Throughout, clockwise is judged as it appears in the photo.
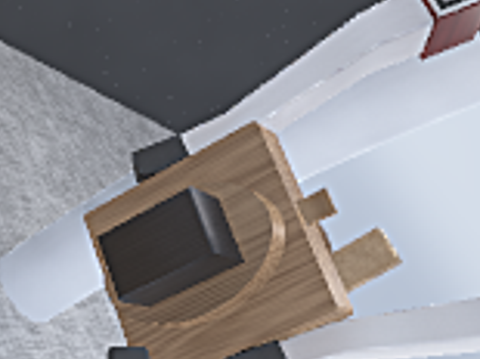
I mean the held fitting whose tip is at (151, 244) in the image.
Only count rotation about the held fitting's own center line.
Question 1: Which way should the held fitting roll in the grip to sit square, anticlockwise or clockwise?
Anticlockwise
